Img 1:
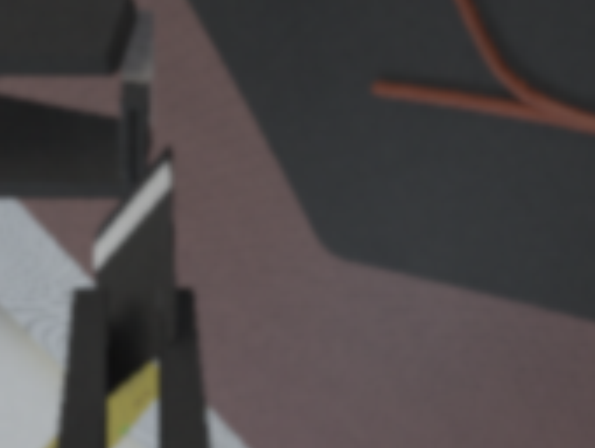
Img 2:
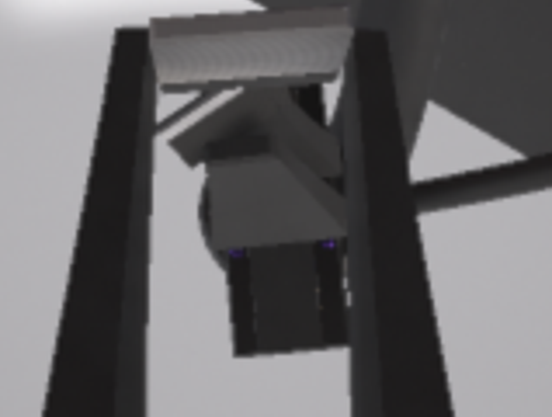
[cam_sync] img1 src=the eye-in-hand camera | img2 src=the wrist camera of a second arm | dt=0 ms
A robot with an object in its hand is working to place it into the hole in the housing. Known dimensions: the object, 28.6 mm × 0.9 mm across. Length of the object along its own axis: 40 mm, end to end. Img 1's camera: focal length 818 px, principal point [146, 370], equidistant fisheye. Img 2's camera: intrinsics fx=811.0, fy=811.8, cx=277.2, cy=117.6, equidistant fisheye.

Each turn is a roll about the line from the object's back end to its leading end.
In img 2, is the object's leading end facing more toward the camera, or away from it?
Toward
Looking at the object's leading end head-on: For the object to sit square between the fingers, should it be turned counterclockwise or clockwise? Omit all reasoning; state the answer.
Clockwise
